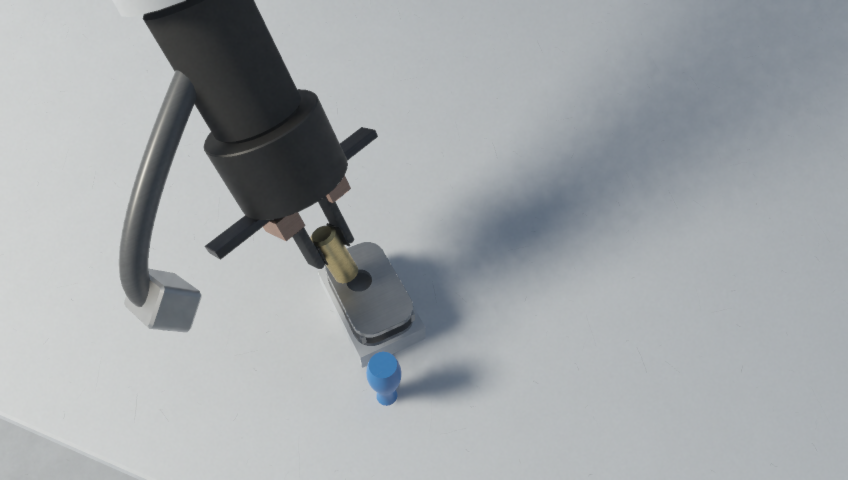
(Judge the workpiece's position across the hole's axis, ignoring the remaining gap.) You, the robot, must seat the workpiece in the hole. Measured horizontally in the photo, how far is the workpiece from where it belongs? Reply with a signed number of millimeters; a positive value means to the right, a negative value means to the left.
-7.3 mm
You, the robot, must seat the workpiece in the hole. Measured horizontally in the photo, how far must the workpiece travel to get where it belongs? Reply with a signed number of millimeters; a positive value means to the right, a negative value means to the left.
+7.3 mm
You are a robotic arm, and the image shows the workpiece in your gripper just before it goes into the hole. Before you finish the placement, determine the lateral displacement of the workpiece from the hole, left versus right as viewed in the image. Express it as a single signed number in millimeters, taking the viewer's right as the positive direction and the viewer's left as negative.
-7.3 mm
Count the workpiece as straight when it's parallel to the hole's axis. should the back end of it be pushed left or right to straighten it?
right
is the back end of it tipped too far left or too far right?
left
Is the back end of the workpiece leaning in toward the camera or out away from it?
away
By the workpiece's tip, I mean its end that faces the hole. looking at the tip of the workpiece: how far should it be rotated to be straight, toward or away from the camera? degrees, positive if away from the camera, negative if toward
+9°
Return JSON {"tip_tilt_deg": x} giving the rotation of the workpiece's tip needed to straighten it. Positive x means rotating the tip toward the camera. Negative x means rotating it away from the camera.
{"tip_tilt_deg": -9}
